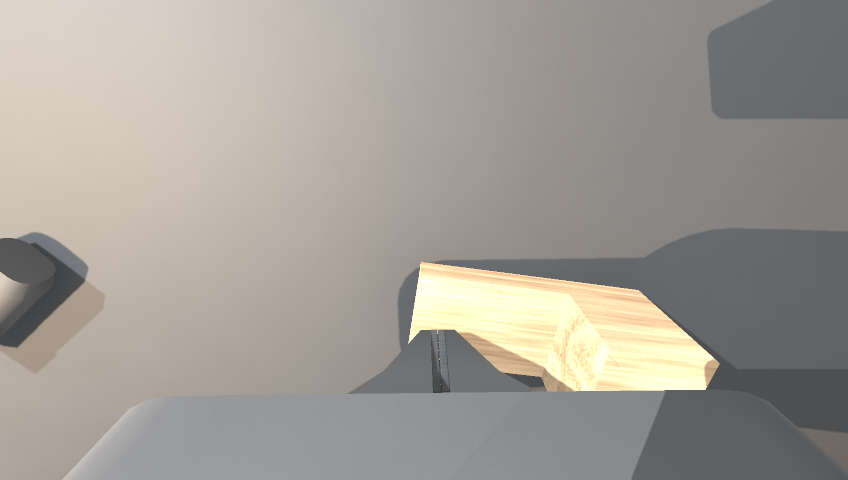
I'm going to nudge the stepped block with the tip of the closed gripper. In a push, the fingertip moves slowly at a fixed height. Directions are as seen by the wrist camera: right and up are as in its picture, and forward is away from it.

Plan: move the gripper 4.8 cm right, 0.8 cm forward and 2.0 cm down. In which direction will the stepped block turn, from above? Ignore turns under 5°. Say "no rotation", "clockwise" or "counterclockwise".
counterclockwise
